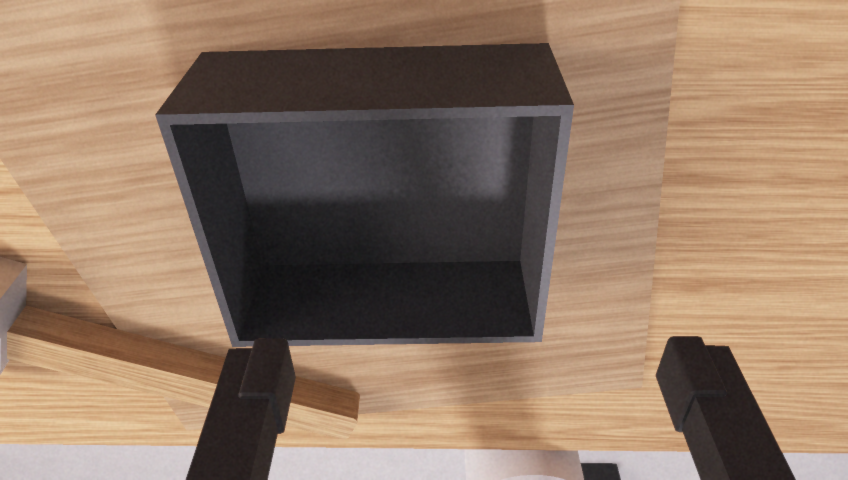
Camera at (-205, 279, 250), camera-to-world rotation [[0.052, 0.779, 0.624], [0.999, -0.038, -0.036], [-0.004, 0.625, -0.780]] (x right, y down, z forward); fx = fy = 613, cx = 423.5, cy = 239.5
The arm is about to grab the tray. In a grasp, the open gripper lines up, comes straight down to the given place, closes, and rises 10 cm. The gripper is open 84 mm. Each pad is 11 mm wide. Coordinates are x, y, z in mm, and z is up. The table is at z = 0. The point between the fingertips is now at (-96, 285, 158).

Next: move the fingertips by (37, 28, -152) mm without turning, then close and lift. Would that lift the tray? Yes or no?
Yes
